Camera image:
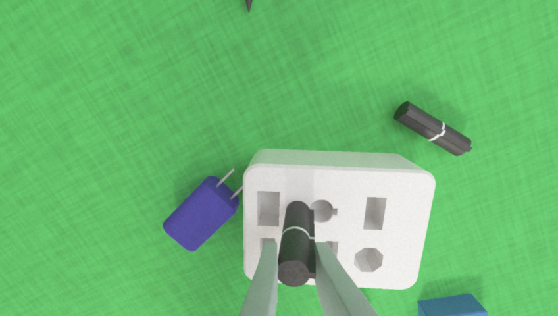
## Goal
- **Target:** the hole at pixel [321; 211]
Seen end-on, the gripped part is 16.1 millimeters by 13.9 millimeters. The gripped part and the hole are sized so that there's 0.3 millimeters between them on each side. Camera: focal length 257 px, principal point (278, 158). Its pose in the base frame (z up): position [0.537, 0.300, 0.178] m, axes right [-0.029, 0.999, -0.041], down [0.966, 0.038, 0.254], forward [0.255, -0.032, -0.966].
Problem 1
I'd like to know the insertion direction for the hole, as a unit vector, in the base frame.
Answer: [0.00, 0.00, -1.00]

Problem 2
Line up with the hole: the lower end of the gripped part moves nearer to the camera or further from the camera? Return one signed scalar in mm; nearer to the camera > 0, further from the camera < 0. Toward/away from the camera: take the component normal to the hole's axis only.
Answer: -3

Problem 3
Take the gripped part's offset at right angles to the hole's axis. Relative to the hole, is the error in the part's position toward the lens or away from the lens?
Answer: Toward the lens

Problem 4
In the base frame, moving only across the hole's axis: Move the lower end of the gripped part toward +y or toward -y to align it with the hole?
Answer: +y

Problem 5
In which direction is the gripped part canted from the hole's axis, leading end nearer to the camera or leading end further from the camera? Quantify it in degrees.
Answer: Nearer, 3°

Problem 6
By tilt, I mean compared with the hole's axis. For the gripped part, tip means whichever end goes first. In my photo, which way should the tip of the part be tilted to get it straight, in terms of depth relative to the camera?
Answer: Away from the camera

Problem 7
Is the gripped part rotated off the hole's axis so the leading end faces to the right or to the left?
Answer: Right

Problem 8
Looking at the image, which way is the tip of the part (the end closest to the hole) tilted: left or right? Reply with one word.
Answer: right

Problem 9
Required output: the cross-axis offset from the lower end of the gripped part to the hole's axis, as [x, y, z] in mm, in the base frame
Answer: [0.4, 13.7, 0.0]

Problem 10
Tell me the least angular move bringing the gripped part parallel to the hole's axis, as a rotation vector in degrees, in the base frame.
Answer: [-4, -4, 0]

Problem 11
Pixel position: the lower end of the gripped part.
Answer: (297, 211)

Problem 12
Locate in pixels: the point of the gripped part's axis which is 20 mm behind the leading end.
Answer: (296, 231)

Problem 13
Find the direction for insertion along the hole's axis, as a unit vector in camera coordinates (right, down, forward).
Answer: [0.04, -0.25, 0.97]

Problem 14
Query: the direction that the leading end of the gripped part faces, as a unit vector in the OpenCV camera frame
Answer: [0.11, -0.32, 0.94]

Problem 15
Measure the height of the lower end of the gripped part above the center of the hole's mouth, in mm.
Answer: 2 mm

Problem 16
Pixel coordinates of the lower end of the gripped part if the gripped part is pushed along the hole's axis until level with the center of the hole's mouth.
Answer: (297, 209)

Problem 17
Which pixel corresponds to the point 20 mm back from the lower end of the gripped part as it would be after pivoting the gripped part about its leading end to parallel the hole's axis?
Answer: (298, 229)

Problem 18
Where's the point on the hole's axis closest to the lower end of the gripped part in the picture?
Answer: (321, 212)
